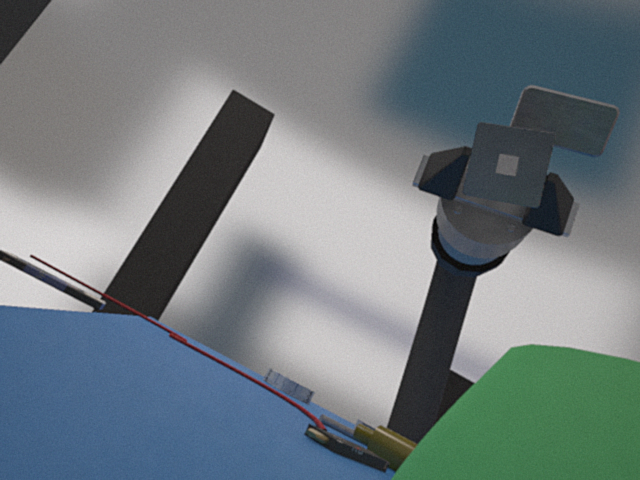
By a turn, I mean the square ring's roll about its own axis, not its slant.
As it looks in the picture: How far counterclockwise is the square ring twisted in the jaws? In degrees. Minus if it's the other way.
+8
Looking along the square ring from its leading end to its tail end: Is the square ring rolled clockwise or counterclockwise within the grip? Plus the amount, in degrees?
8 degrees counterclockwise
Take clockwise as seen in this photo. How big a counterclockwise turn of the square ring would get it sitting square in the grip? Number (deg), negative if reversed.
-8
